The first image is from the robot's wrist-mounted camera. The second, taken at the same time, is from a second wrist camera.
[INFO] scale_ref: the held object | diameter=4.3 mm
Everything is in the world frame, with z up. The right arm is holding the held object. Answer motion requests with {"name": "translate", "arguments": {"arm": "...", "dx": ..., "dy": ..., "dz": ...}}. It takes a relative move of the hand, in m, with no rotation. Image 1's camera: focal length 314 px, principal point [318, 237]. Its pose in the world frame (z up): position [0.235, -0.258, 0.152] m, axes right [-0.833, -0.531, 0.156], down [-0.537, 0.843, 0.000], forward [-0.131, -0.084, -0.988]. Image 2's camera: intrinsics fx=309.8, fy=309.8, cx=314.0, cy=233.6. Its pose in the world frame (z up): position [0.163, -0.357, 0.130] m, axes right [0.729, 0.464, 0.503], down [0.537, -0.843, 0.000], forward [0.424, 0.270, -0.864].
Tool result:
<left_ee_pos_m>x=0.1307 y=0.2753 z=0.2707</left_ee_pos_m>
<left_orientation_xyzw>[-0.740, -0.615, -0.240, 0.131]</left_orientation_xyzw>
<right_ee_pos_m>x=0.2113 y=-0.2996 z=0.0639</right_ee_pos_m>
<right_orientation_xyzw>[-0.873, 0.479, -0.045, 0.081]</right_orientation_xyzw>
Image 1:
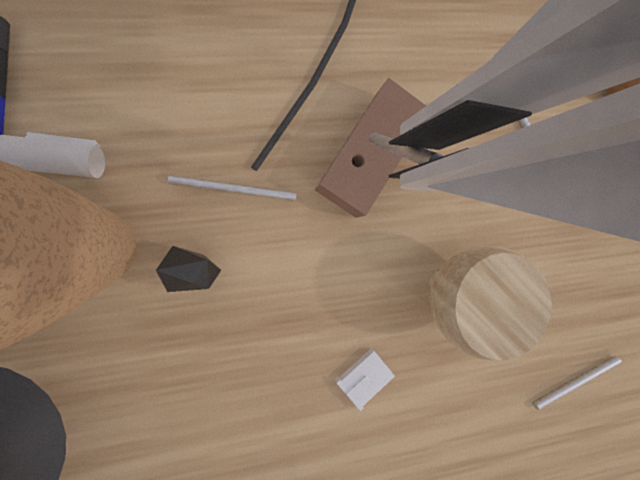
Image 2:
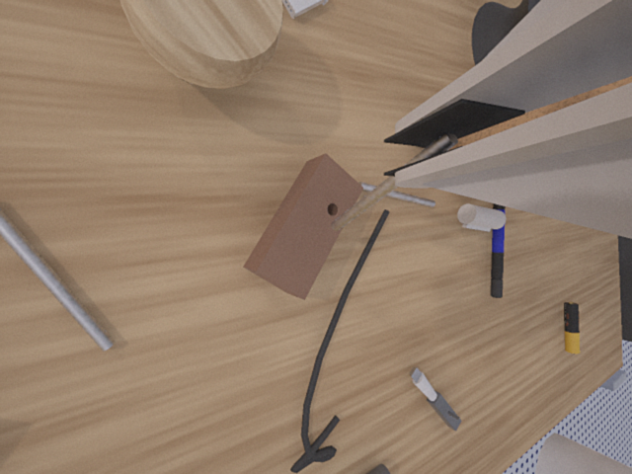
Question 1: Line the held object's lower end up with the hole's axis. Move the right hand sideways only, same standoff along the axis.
{"name": "translate", "arguments": {"arm": "right", "dx": -0.0002, "dy": 0.0088, "dz": 0.0000}}
